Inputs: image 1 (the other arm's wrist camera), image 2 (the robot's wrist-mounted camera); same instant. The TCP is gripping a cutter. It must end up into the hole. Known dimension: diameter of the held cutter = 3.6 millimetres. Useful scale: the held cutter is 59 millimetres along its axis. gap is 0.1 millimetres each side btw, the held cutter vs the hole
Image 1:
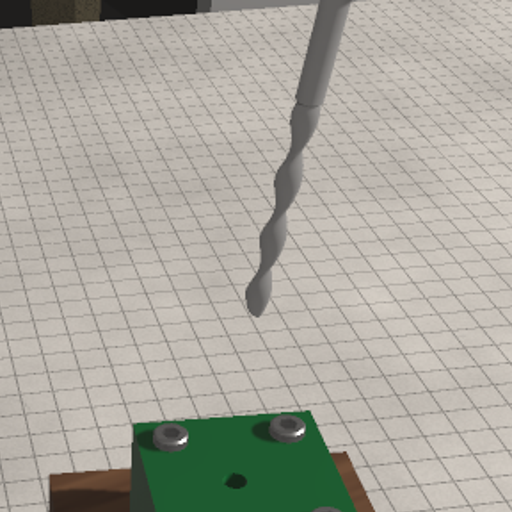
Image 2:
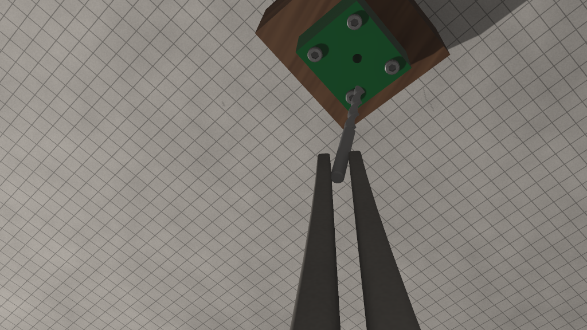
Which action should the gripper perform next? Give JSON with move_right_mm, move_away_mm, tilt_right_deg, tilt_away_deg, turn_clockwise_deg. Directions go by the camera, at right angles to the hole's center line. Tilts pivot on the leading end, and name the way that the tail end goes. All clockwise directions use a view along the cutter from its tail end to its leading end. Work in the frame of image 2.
{"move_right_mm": 0.0, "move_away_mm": -0.1, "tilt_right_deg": 8, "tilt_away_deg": 0, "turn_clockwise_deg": 0}
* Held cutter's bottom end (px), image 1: [253, 310]
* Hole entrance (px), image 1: [235, 480]
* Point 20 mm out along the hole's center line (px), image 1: [245, 378]
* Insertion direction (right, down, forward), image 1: [0.03, 0.79, 0.61]
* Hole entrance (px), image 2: [357, 58]
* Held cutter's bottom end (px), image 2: [359, 89]
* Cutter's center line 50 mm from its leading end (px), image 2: [341, 161]
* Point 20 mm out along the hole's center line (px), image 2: [358, 76]
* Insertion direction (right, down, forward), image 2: [0.07, -0.49, 0.87]
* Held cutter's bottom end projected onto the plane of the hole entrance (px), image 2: [357, 58]
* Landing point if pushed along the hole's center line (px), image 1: [235, 480]
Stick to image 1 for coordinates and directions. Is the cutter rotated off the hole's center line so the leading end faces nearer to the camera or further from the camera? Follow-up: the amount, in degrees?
Further, 2°
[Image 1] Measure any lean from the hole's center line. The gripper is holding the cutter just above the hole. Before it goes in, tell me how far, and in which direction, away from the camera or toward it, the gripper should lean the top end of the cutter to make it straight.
2 degrees, away from the camera
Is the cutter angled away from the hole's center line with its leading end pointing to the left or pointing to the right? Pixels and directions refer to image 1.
Left
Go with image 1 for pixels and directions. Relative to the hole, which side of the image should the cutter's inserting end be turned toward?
Right
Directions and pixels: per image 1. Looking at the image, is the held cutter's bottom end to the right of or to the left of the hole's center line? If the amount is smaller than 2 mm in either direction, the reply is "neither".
neither
